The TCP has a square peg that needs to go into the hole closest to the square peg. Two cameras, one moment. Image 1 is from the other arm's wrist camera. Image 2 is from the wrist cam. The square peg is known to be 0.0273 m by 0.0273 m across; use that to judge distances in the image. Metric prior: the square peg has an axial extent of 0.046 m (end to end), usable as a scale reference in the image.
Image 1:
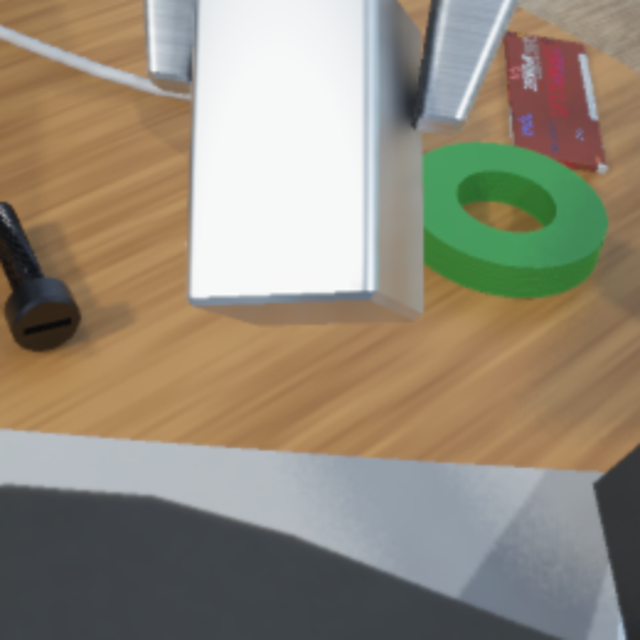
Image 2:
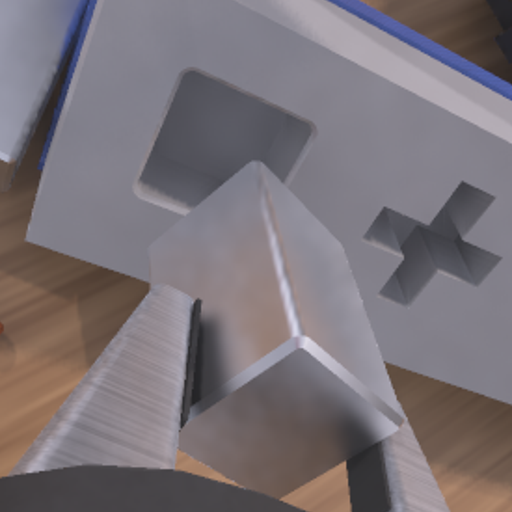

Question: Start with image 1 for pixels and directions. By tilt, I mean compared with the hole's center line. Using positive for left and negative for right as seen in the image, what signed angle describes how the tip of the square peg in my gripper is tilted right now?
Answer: -3°
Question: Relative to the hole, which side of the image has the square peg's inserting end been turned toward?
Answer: Right
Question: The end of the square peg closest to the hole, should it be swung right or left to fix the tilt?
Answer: It should be swung left.
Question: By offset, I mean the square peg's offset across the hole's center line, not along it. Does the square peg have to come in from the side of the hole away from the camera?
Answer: Yes
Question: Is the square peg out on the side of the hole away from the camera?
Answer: Yes
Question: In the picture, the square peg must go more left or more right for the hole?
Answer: More right
